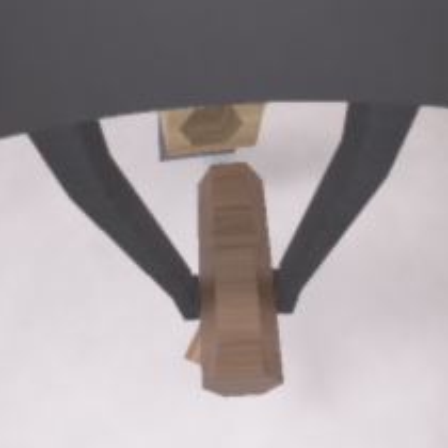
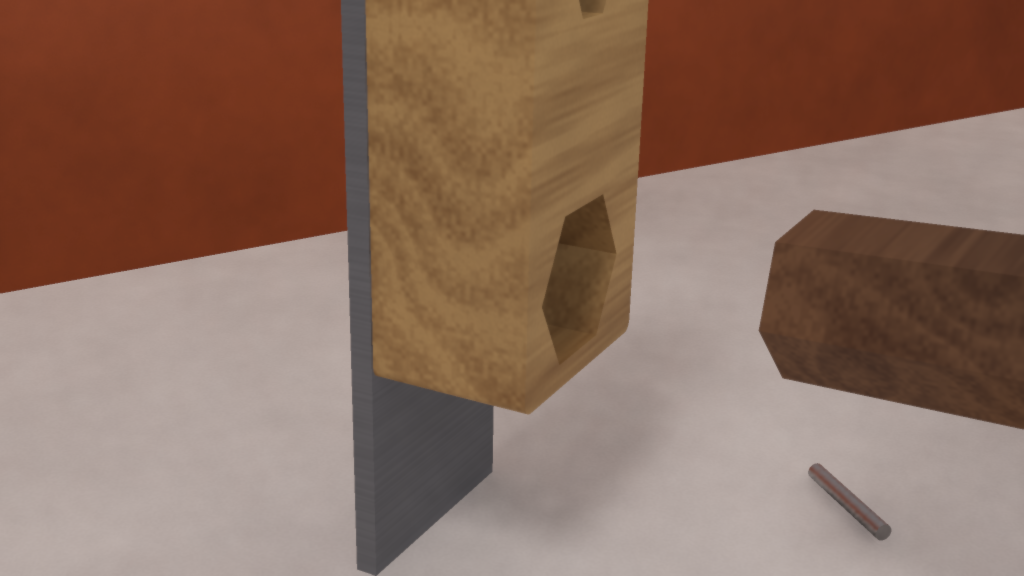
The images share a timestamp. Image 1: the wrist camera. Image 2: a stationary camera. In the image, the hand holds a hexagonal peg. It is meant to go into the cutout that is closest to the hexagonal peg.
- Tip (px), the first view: [230, 182]
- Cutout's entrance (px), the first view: [211, 126]
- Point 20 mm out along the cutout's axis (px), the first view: [218, 153]
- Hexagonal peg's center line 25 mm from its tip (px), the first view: [232, 222]
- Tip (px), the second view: [798, 293]
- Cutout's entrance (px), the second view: [581, 279]
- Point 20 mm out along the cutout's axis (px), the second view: [674, 297]
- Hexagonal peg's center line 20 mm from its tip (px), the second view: [903, 311]
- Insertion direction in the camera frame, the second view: [-0.88, -0.18, 0.43]
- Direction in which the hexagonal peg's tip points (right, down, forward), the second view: [-0.79, -0.15, 0.60]
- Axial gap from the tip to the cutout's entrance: 44.0 mm
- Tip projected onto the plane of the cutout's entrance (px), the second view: [583, 253]
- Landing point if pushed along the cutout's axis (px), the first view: [212, 119]
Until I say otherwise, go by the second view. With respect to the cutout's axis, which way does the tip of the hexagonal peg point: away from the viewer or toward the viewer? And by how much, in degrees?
11 degrees away
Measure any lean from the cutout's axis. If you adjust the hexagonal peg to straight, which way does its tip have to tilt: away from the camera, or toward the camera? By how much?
Toward the camera, 11 degrees
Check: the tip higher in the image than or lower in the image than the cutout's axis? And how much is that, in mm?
5.1 mm higher
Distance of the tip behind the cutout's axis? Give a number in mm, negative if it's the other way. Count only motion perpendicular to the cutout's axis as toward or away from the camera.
-1.7
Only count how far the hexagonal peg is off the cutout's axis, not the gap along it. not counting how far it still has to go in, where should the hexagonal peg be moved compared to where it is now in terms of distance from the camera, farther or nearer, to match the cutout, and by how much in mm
farther, 1.7 mm
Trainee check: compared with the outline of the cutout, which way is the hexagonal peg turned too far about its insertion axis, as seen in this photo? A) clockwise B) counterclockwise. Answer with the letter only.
B
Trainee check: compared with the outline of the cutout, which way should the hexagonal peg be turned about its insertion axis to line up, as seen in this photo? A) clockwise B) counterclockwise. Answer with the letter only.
A
